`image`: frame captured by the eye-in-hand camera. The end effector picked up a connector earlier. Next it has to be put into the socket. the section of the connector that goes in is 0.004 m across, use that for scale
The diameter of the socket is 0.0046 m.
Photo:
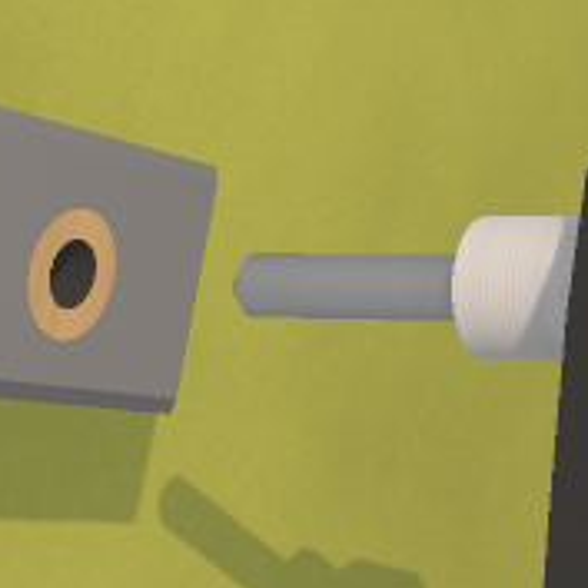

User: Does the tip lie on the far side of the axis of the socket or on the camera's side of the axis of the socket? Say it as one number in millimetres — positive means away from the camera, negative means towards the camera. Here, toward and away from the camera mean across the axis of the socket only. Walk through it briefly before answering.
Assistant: Tip at (247, 284), socket at (72, 273)
Gap along the axis ≈ 12.3 mm
Pushed straight in, it lands at (104, 265)
Its miss has a component of 29.4 px away from the camera
Scale that way ≈ 9.7 px/mm
Offset = 29.4 / 9.7 = 3.0 mm
So: +3.0

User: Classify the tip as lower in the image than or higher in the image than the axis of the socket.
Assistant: Higher
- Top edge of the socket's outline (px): (79, 238)
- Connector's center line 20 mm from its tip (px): (515, 287)
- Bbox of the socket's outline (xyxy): [48, 238, 95, 309]
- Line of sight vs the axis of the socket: 49°
